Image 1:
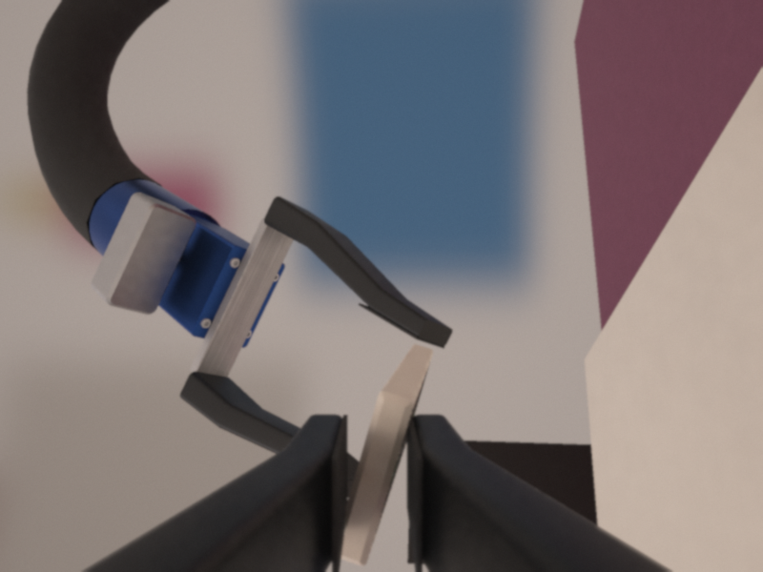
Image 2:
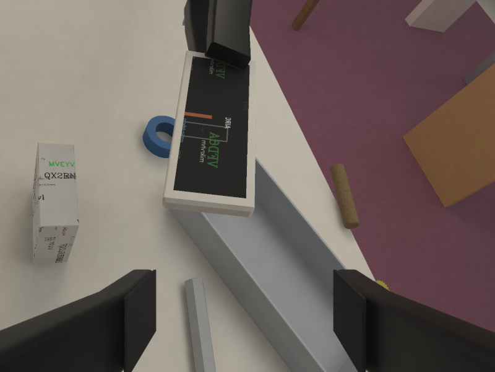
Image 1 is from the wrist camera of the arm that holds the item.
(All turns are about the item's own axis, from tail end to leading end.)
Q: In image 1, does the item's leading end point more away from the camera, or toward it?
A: away

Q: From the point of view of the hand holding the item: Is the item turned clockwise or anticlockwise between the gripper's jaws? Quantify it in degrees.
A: 16° clockwise

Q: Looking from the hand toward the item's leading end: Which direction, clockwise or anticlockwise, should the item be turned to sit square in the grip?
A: anticlockwise

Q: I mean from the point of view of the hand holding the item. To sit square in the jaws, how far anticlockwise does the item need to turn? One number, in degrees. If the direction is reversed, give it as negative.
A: 16
